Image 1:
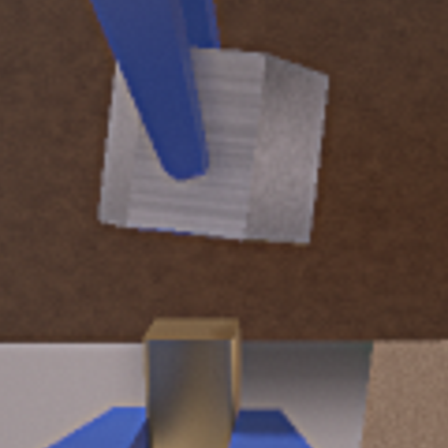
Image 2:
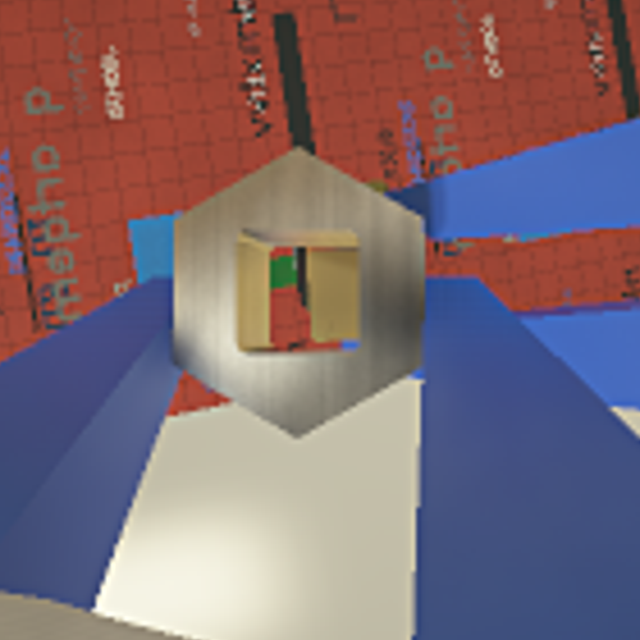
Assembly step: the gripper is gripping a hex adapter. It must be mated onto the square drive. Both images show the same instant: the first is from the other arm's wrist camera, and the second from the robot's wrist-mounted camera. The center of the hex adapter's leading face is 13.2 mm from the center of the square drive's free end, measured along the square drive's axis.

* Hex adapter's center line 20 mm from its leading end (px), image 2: [301, 293]
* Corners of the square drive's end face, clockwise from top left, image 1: [155, 318], [240, 318], [234, 339], [141, 339]
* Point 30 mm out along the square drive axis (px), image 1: [188, 116]
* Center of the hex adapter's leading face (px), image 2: [320, 297]
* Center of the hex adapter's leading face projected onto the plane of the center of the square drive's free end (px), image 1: [203, 321]
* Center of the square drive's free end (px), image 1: [192, 328]
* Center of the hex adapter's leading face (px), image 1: [201, 232]
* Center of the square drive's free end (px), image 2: [353, 294]
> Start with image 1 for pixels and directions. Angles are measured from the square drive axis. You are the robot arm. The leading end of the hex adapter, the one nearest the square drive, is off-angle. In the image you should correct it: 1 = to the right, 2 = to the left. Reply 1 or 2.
1
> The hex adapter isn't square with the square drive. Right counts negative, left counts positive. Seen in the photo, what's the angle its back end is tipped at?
-7°
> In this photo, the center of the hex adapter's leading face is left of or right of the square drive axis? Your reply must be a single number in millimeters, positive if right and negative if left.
1.6
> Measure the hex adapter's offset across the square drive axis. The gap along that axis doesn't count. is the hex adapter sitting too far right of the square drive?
yes
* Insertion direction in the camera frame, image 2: [-0.12, 0.00, 0.99]
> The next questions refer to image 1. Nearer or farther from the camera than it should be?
farther
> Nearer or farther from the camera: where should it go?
nearer
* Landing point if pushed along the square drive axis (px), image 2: [319, 289]
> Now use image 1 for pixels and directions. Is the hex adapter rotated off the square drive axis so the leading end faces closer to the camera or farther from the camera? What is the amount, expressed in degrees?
Closer, 6°
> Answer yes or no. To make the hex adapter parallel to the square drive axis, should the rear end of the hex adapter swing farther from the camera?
No
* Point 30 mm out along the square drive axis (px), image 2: [365, 316]
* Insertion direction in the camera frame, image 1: [0.00, 0.97, 0.24]
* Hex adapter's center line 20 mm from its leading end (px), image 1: [217, 95]
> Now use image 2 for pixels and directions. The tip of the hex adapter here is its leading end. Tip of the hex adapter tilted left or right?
Right
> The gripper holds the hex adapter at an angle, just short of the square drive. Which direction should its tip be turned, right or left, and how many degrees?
Left, 7 degrees
